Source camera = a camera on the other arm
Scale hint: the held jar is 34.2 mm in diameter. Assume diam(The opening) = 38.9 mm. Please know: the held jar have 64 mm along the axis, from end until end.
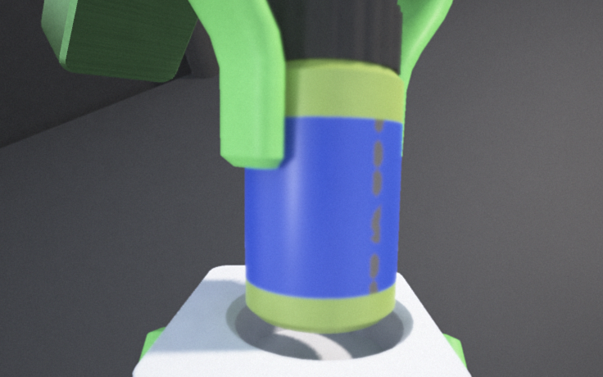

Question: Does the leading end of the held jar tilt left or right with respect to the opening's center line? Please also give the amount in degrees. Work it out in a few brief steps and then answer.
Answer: Leading end at (320, 305)
50 mm back along its center line: (323, 84)
If it were straight, that would be at (327, 82)
The difference has a component of 3.4 px left
At about 4.64 px/mm, that's 3.4 / 4.64 = 0.7 mm
Its tail end leans asin(0.7 / 50) = 1° that way, so its leading end points right
Answer: Right, 1°
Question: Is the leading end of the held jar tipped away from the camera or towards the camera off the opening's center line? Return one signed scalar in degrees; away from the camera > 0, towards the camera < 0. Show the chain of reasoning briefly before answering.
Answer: If it were straight, the held jar would be seen about 67° from end-on
It's seen about 69° from end-on
Its tail end leans 69 - 67 = 2° away from the camera, so its leading end points towards the camera
Answer: -2
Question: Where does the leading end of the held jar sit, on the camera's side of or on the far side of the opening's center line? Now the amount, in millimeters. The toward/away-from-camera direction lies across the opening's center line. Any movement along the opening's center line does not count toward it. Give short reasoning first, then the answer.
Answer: Leading end at (320, 305), opening at (319, 311)
Gap along the axis ≈ 1.5 mm
Pushed straight in, it lands at (319, 311)
Its miss has a component of 0.1 px towards the camera
Scale that way ≈ 1.8 px/mm
Offset = 0.1 / 1.8 = 0.1 mm
Answer: Camera's side, 0.1 mm
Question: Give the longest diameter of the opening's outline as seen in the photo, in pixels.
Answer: 169 px
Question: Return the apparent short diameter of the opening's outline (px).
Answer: 72 px
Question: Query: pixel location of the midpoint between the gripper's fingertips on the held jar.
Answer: (323, 164)
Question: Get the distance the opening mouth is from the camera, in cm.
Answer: 9.6 cm
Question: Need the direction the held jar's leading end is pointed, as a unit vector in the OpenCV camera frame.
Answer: [-0.01, 0.99, 0.12]
